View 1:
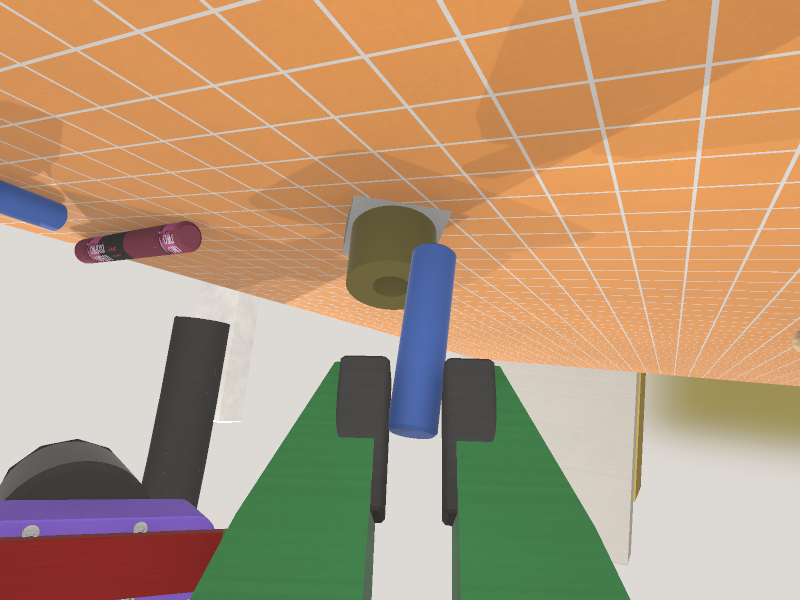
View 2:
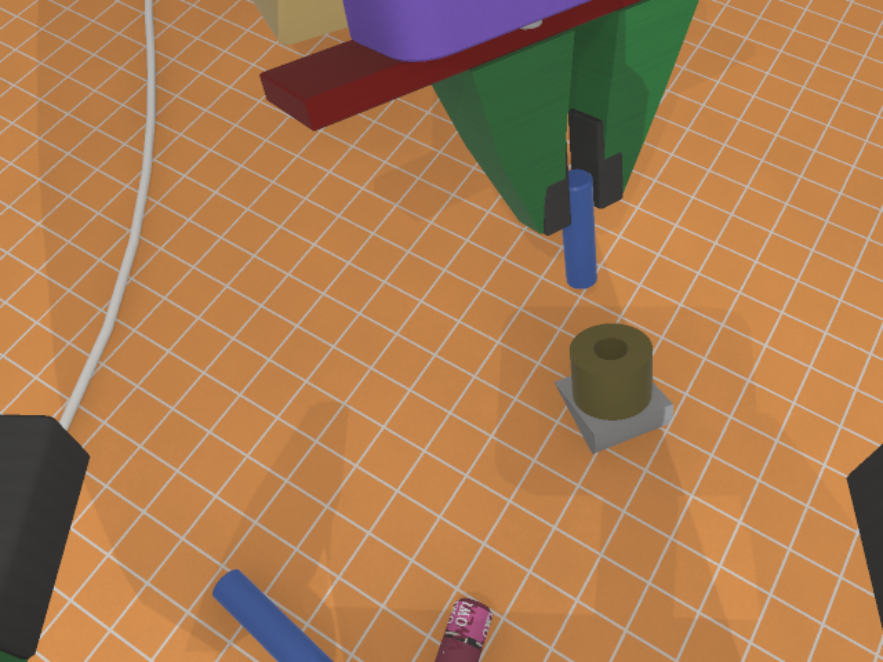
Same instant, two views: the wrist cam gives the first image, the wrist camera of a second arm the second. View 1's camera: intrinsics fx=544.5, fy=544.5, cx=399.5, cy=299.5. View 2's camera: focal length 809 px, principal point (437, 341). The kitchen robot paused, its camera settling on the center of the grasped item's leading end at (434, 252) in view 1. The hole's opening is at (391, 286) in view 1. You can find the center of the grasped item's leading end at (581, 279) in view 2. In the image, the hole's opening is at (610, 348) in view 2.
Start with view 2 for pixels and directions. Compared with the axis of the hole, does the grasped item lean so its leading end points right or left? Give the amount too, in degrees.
0 deg

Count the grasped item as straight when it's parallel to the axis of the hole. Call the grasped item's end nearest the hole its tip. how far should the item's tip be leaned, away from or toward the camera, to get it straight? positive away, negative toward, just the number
-8°

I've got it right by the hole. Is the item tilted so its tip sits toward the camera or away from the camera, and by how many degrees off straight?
Tip away from the camera, 8°

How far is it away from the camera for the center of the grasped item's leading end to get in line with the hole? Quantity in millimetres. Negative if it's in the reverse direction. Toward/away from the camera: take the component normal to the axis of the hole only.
-22.3

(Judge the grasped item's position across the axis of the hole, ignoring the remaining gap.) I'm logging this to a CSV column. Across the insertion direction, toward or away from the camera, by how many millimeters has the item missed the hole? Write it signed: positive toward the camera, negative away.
-22.3

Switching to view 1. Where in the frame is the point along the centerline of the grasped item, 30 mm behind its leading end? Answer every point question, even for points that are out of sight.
(415, 409)

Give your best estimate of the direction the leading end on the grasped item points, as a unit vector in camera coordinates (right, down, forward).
[0.14, -0.90, 0.42]

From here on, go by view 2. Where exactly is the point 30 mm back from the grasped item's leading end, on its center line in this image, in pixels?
(575, 191)

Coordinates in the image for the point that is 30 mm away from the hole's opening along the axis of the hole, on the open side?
(608, 249)

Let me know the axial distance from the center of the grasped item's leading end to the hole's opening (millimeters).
5.9 mm

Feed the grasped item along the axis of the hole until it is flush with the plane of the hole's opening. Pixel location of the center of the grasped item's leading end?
(582, 297)

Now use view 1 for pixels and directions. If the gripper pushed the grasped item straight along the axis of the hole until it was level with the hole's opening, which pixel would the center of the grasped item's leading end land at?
(434, 228)

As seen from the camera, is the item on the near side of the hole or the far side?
near
